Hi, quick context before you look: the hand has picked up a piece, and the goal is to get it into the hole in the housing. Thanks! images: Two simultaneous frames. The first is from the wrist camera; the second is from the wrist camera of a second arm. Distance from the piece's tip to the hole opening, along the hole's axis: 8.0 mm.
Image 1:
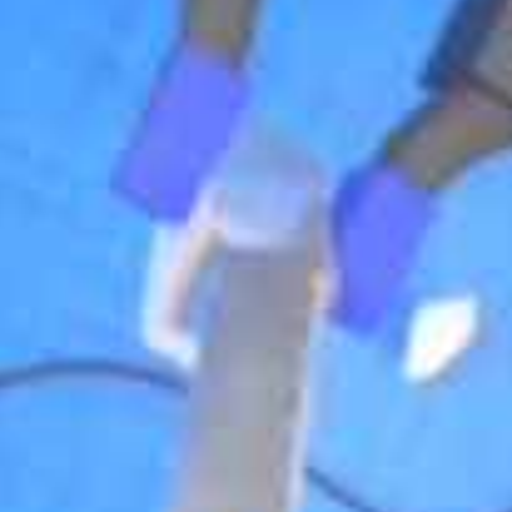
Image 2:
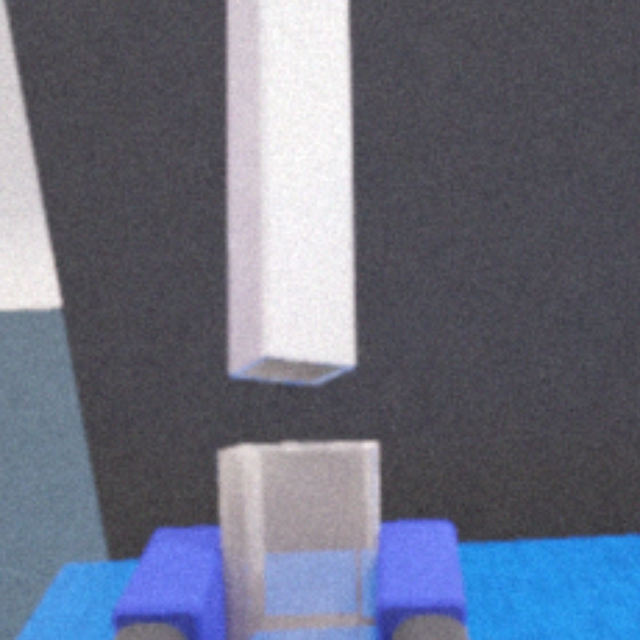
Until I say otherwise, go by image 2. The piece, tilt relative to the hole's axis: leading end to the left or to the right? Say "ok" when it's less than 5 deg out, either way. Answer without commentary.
ok

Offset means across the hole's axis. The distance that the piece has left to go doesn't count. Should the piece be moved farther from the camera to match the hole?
Yes

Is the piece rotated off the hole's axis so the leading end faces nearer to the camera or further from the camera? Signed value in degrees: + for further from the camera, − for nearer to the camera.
-10.5

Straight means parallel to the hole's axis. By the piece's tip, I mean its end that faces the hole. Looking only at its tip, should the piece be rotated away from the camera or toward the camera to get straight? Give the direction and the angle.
Away from the camera, 10.5°

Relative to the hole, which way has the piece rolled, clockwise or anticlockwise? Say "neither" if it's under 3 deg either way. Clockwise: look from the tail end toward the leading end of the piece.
anticlockwise
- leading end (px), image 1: (269, 293)
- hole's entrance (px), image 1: (238, 312)
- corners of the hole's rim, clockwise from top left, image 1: (217, 239), (311, 294), (258, 381), (166, 331)
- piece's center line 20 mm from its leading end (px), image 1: (250, 408)
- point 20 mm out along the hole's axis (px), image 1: (236, 393)
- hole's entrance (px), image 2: (303, 446)
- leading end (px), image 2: (291, 370)
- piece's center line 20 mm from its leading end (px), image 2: (289, 183)
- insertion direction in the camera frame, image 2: [0.03, 1.00, 0.07]
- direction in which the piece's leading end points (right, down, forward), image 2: [0.03, 0.99, -0.12]
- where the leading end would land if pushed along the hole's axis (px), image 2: (294, 449)
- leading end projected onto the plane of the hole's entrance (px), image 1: (269, 264)
